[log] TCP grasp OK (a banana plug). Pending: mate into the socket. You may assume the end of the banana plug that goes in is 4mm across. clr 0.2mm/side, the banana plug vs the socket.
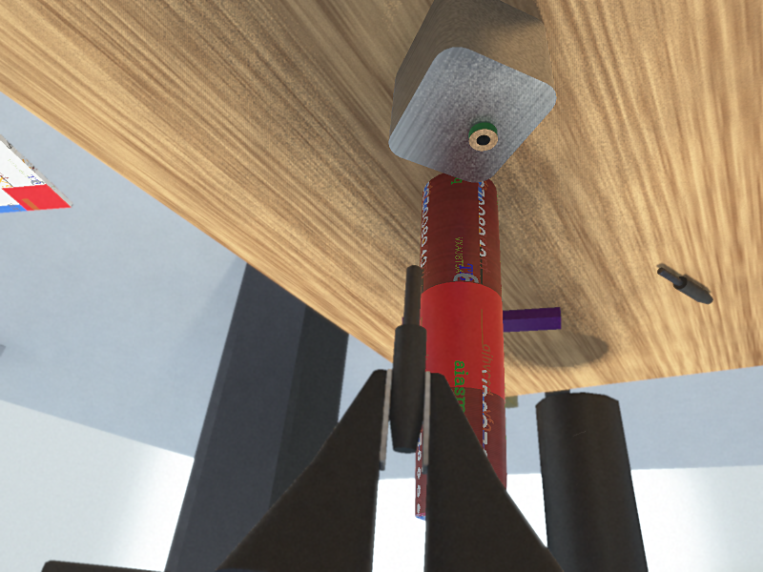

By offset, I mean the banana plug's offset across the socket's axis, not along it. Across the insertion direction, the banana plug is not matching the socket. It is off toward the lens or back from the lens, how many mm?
Toward the lens, 4.1 mm.
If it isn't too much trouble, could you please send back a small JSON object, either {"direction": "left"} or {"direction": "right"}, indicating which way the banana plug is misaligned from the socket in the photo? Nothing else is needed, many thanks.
{"direction": "left"}
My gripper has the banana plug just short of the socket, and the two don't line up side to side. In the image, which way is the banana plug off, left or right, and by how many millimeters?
Left, 19.0 mm
